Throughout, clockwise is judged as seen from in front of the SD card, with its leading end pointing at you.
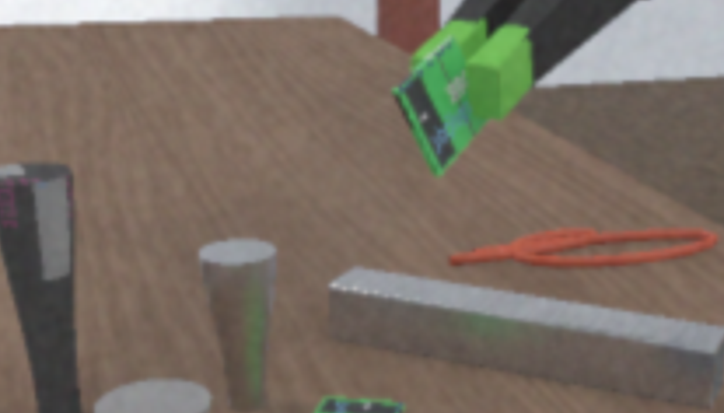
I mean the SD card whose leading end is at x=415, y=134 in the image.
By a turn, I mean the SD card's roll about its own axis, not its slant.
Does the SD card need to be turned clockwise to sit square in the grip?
Yes
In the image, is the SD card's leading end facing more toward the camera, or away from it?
Toward
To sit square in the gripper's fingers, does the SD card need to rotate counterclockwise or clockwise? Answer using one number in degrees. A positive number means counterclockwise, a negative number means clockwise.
-20
